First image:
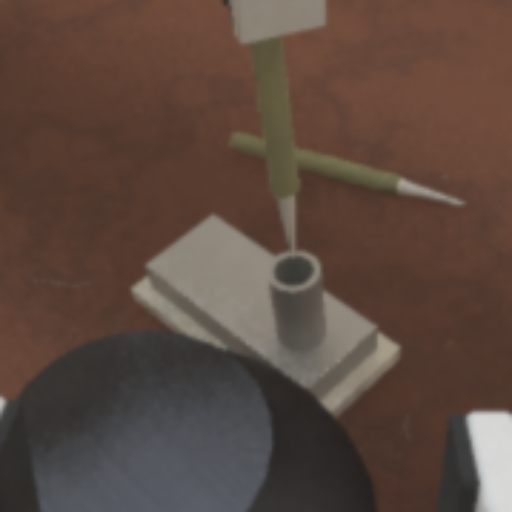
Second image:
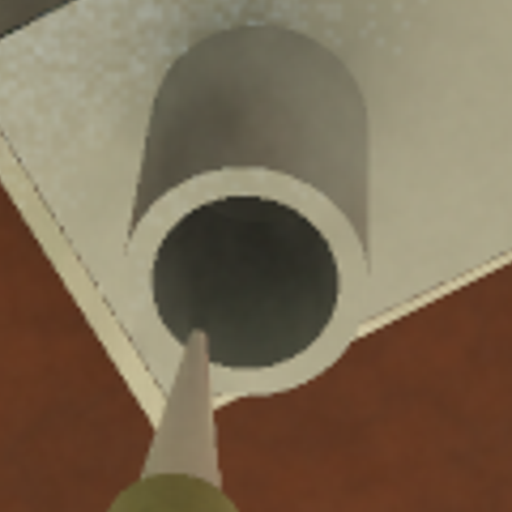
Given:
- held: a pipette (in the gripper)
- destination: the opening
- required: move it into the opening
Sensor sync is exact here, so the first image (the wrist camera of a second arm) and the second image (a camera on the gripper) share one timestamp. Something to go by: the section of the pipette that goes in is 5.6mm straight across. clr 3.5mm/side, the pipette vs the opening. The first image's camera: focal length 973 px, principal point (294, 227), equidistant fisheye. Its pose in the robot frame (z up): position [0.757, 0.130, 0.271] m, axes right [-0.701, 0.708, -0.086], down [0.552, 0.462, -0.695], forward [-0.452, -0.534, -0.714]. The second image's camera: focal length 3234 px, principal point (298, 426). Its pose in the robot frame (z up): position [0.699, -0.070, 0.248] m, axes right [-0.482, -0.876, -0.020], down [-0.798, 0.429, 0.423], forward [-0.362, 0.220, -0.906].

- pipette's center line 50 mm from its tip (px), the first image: (277, 127)
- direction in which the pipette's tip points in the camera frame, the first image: [0.09, 0.69, 0.71]
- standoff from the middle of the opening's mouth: 9.2 mm
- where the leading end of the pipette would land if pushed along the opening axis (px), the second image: (204, 283)
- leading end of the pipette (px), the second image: (197, 338)
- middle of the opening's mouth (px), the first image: (293, 270)
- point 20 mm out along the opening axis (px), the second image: (233, 408)
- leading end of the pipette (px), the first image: (293, 256)
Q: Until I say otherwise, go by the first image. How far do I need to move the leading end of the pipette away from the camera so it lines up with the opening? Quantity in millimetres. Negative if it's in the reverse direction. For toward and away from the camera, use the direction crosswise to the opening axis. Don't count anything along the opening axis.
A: 2.7
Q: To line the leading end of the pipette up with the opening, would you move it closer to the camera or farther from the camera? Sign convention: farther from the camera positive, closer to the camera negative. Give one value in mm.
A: 2.7
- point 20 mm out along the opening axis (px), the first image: (287, 225)
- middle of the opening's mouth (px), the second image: (245, 283)
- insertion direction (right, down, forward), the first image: [0.09, 0.69, 0.71]
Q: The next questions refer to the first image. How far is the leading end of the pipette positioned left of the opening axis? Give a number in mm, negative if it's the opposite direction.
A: -0.5
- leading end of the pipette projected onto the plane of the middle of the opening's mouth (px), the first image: (296, 277)
